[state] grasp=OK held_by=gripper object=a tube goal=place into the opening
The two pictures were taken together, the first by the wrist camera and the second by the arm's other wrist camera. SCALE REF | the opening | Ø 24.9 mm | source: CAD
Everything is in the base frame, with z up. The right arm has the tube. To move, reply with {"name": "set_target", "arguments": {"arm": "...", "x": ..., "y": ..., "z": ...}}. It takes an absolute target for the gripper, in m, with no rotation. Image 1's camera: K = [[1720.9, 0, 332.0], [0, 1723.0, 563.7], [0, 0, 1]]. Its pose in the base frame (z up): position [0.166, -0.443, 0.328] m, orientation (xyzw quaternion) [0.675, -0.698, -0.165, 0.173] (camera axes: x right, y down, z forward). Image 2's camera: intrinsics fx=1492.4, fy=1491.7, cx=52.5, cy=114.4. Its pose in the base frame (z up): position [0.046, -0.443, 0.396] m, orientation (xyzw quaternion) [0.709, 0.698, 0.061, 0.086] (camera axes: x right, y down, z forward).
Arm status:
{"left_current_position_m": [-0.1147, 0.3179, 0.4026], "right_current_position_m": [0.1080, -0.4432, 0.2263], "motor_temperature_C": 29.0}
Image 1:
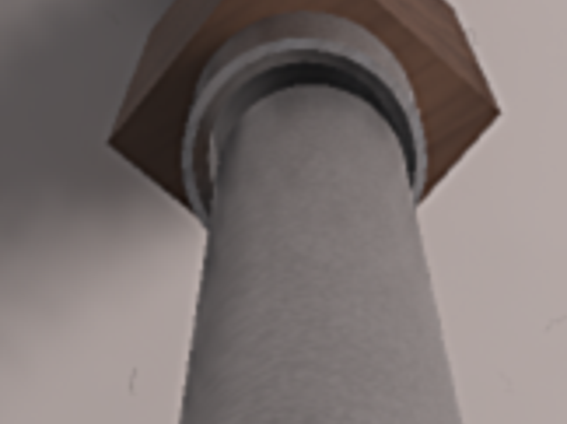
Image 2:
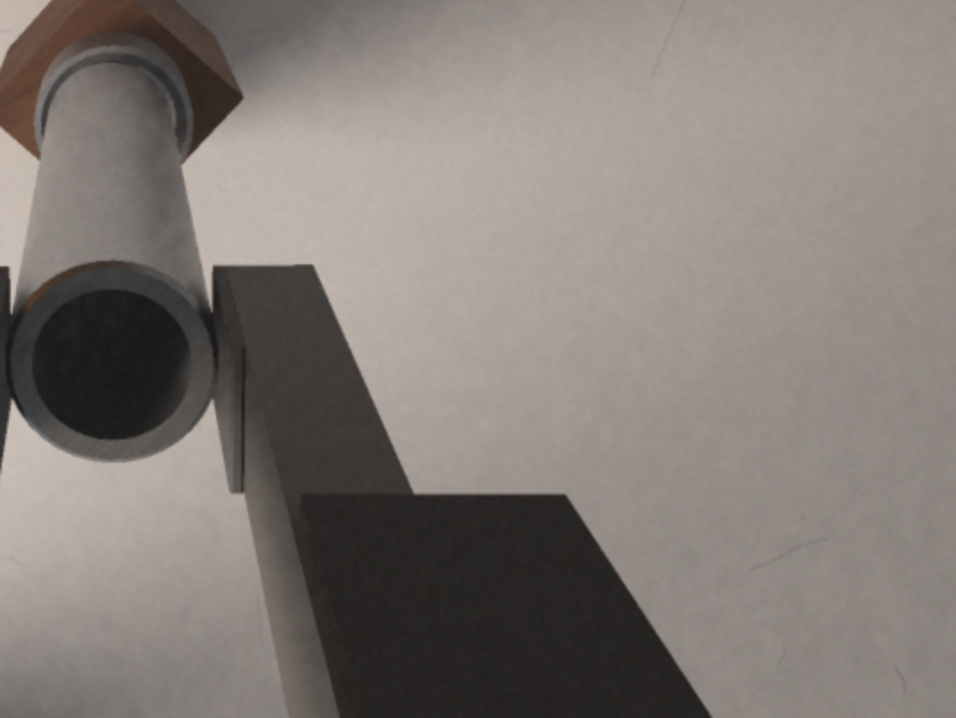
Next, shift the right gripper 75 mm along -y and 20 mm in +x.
{"name": "set_target", "arguments": {"arm": "right", "x": 0.1280, "y": -0.5182, "z": 0.2263}}
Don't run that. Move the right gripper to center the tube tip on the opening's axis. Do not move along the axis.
{"name": "set_target", "arguments": {"arm": "right", "x": 0.1092, "y": -0.4424, "z": 0.2263}}
